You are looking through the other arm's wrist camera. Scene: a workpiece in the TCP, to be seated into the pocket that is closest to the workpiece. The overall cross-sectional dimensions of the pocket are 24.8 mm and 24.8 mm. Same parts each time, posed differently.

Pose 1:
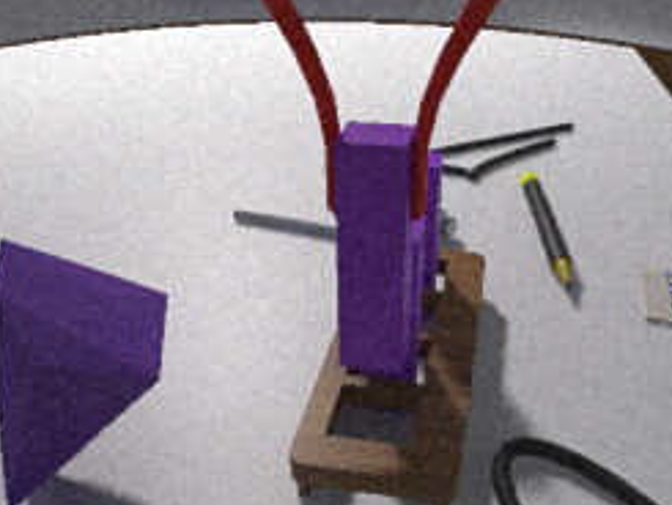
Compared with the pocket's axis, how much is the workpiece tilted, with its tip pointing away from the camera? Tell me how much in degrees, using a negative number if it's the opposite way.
0.0
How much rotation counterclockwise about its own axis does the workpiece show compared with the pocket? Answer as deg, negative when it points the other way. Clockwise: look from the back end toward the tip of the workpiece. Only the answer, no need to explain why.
0.0
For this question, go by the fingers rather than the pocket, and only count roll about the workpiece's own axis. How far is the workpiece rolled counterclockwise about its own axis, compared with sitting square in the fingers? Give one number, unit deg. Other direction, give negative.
0.0
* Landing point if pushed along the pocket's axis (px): (374, 413)
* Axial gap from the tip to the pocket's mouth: 21.9 mm

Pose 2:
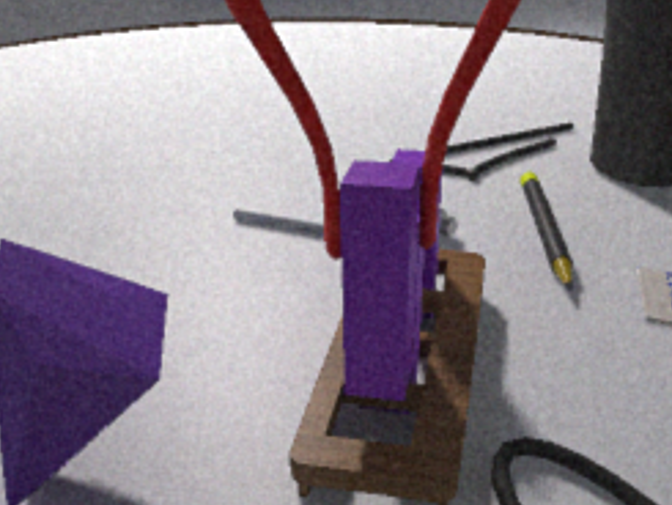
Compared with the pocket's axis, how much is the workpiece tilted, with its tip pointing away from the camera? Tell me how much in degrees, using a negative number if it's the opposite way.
-0.1
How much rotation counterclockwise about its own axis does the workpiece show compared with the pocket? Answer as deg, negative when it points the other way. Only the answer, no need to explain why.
0.0
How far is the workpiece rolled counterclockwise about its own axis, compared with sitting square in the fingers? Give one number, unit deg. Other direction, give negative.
-25.7
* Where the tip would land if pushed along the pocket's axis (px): (378, 408)
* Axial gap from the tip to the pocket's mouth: 10.7 mm

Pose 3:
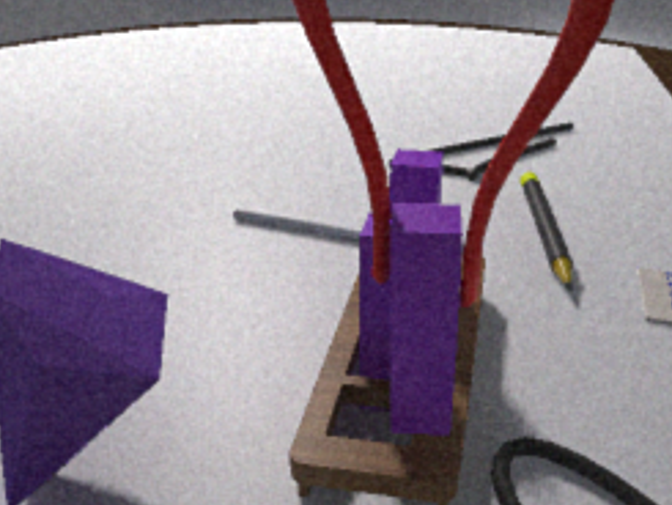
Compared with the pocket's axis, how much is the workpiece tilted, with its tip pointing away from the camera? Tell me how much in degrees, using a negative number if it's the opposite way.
1.0
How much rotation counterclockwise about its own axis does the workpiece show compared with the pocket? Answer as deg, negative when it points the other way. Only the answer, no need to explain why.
6.3
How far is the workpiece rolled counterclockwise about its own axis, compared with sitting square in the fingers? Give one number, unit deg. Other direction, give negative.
24.9
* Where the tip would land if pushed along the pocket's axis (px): (420, 418)
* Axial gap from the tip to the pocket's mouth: 1.5 mm

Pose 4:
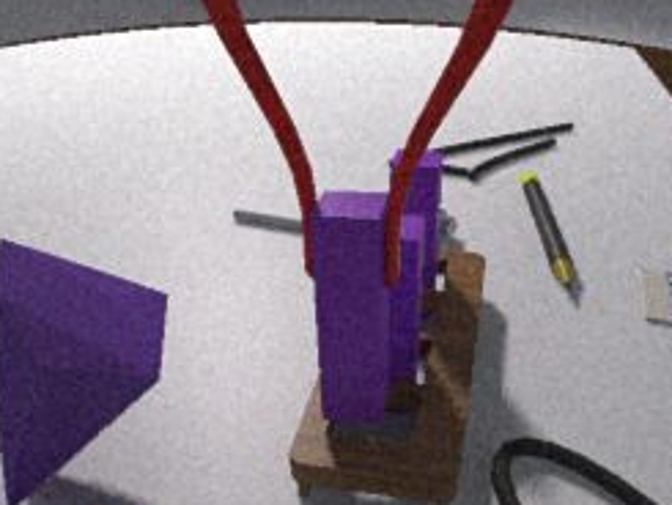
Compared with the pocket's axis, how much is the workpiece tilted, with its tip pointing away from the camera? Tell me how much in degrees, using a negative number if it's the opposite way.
-0.6
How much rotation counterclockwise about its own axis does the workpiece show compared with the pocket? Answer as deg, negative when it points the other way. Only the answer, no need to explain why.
1.1
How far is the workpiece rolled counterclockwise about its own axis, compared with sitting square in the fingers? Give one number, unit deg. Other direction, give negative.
3.4
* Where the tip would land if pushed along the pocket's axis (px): (356, 411)
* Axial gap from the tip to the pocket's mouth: 2.7 mm

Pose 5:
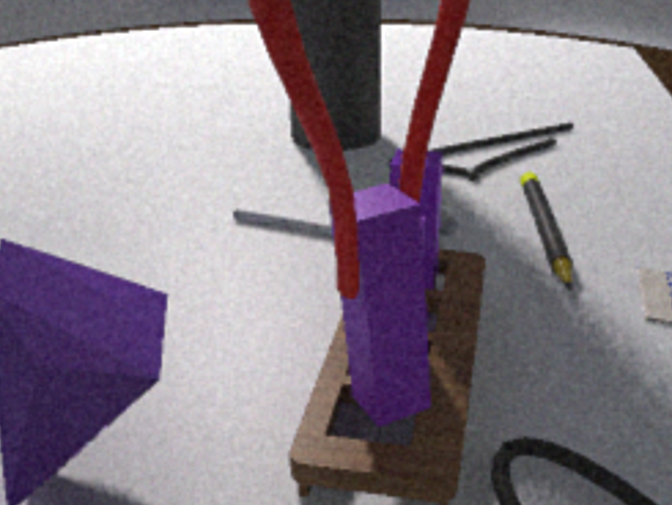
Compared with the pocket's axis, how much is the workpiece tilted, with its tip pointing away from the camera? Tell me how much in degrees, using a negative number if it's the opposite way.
-0.4
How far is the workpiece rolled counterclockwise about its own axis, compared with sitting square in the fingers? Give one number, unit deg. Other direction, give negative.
-26.0
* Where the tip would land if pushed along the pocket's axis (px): (390, 412)
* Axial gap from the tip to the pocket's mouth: 4.0 mm

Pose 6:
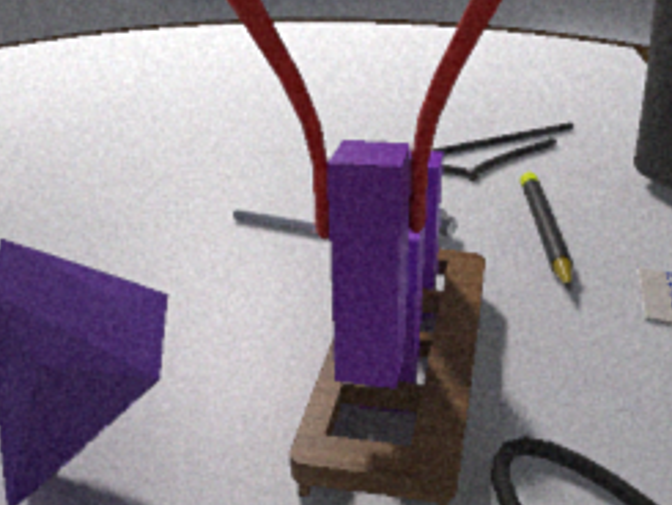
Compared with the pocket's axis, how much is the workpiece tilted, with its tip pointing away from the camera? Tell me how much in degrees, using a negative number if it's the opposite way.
0.0
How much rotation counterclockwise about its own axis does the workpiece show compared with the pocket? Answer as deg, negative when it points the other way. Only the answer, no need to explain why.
0.0
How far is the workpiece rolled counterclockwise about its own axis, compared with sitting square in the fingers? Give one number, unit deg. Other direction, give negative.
-20.2
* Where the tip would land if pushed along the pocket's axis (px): (370, 414)
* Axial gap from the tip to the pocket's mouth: 17.2 mm

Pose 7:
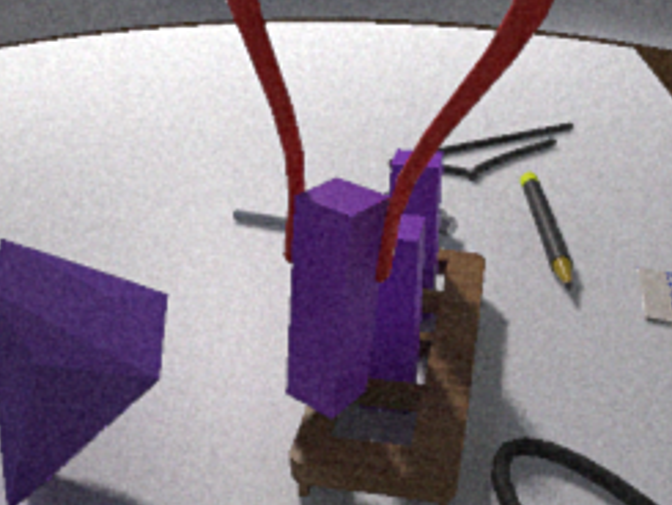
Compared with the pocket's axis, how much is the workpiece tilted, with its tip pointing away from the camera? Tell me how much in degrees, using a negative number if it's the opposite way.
1.1
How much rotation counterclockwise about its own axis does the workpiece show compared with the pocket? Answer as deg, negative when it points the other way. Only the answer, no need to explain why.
-24.2
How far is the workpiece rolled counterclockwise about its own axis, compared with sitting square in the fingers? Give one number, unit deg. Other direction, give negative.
-24.1
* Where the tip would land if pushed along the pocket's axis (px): (326, 406)
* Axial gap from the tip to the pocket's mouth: 5.1 mm
